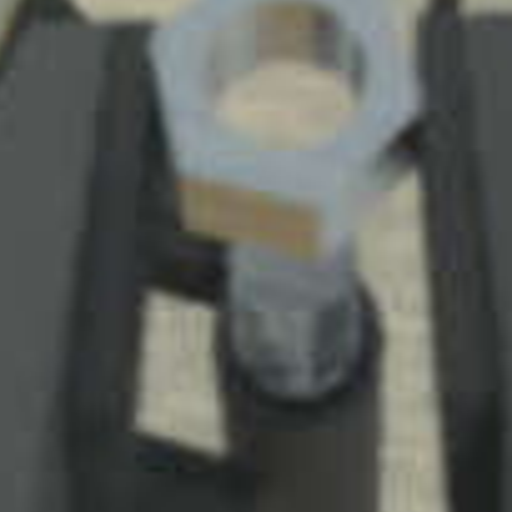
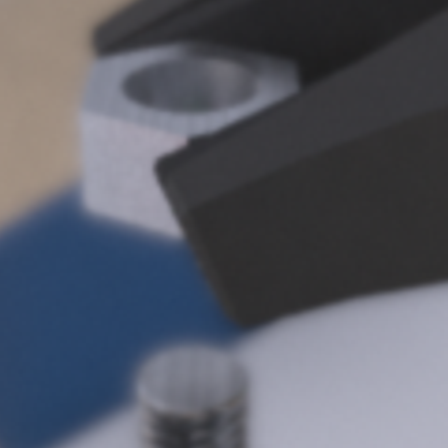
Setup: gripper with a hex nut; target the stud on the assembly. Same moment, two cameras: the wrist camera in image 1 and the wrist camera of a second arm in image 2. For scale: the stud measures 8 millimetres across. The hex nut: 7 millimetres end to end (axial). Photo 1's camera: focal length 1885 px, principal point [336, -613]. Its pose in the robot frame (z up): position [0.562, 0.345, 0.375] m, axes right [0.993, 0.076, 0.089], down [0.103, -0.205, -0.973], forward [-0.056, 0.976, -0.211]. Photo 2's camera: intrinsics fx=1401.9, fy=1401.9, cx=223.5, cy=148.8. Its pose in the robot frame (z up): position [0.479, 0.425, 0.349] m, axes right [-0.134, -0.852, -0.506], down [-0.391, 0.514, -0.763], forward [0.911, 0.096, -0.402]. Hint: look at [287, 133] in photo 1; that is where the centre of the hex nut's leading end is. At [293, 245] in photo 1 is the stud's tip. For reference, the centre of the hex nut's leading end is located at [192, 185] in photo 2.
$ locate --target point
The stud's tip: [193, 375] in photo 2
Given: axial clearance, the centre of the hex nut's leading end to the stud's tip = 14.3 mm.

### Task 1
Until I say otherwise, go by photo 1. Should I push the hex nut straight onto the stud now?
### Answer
Yes. It's lined up and straight, so guide it straight on.

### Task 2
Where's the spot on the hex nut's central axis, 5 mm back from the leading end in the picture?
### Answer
[285, 88]

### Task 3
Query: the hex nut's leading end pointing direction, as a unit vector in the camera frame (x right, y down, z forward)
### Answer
[0.01, 0.74, 0.67]

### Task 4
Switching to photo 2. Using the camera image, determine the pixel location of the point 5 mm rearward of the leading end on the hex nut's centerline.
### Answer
[191, 112]

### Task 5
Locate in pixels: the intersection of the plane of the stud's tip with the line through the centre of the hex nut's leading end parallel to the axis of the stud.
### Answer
[194, 375]

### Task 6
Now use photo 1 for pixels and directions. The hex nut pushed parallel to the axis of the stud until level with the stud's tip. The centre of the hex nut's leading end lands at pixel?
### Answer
[293, 247]

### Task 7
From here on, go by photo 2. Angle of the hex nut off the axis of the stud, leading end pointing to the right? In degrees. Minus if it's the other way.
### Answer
0
